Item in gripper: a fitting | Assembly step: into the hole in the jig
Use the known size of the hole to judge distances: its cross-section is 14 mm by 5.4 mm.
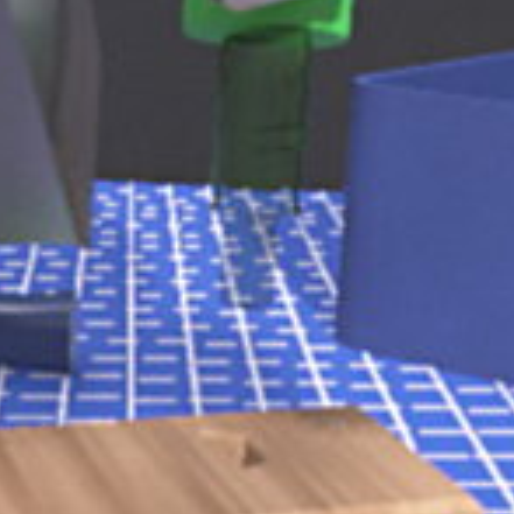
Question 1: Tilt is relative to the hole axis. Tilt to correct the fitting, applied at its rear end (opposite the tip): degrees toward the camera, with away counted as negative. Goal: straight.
12°

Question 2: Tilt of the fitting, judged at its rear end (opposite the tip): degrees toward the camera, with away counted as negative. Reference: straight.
-12°

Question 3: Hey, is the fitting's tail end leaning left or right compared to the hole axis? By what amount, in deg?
0 degrees

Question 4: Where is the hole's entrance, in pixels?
x=237, y=448

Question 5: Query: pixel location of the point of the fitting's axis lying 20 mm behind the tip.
x=257, y=152

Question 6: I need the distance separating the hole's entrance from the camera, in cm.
19.7 cm

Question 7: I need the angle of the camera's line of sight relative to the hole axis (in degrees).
69

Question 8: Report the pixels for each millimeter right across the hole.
7.4

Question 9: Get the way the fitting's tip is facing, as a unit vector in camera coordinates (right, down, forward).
[-0.07, 0.99, 0.12]

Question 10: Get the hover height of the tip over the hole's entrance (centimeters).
1.98

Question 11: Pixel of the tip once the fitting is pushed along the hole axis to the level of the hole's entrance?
x=238, y=447
